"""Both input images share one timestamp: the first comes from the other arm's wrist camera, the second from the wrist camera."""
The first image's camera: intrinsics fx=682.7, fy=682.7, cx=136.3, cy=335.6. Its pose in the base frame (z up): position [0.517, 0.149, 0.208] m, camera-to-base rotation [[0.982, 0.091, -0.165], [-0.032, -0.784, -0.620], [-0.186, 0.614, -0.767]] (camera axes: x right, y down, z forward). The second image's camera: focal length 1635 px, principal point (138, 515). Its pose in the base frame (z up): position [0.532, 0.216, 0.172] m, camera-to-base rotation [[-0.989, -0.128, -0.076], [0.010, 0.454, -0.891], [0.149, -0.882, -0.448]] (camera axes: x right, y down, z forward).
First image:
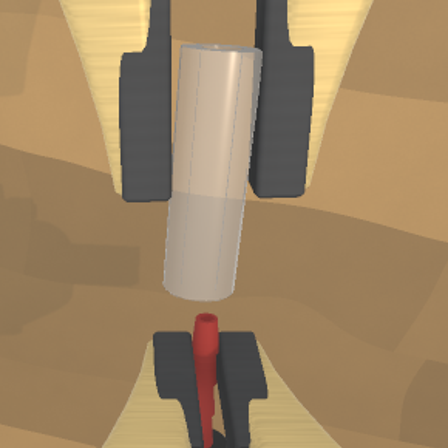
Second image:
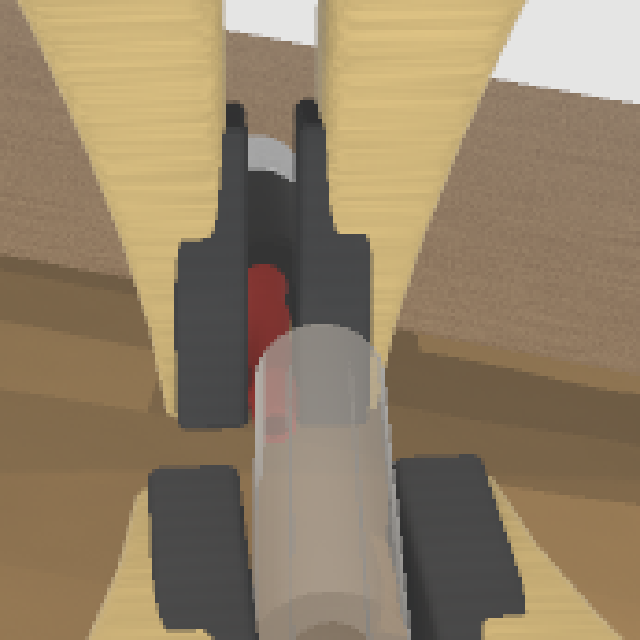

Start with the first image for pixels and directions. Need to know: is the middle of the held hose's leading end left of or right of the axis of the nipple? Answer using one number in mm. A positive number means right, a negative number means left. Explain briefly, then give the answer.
Leading end at (198, 287), nipple at (206, 318)
Gap along the axis ≈ 11.2 mm
Pushed straight on, it lands at (195, 353)
Its miss has a component of 9.8 px left
Scale that way ≈ 6.14 px/mm
Offset = 9.8 / 6.14 = 1.6 mm
Answer: -1.6

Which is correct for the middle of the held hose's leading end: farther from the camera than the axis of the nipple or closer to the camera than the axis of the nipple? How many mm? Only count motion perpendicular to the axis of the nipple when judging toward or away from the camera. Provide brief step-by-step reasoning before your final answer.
The first image: leading end at (198, 287), nipple at (206, 318)
The second image: leading end at (319, 377), nipple at (275, 425)
Let g be the gap along the axis, d the offset away from the first image's camera, and s the offset to the right in the first image
s ≈ -1.6 mm
In the first image it looks 4.4 mm out along the axis: 0.89 g + 0.46 d = 4.4
In the second image it looks -3.5 mm out along the axis: 0.55 g + 0.82 d - 0.16 s = -3.5
Solving: g = 11.2 mm, d = -12.1 mm
Answer: 12.1 mm closer

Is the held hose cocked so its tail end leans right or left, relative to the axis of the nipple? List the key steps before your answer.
Leading end at (198, 287)
30 mm back along its center line: (219, 72)
If it were straight, that would be at (208, 72)
The difference has a component of 11.1 px right
At about 7.9 px/mm, that's 11.1 / 7.9 = 1.4 mm
Its tail end leans asin(1.4 / 30) = 3° that way, so its leading end points left
Answer: right

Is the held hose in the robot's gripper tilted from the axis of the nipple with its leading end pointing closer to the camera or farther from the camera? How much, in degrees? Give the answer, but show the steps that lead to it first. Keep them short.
Leading end at (198, 287)
30 mm back along its center line: (219, 72)
If it were straight, that would be at (208, 72)
The difference has a component of 0.8 px farther from the camera
At about 1.12 px/mm, that's 0.8 / 1.12 = 0.7 mm
Its tail end leans asin(0.7 / 30) = 1° that way, so its leading end points closer to the camera
Answer: 1 degree closer
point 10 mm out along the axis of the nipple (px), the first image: (209, 264)
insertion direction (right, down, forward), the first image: [0.00, 0.88, 0.48]
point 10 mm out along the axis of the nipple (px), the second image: (281, 489)
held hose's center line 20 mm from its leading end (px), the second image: (326, 530)
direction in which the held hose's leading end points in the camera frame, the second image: [0.06, -0.61, 0.79]
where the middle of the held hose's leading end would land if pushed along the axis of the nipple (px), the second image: (310, 308)
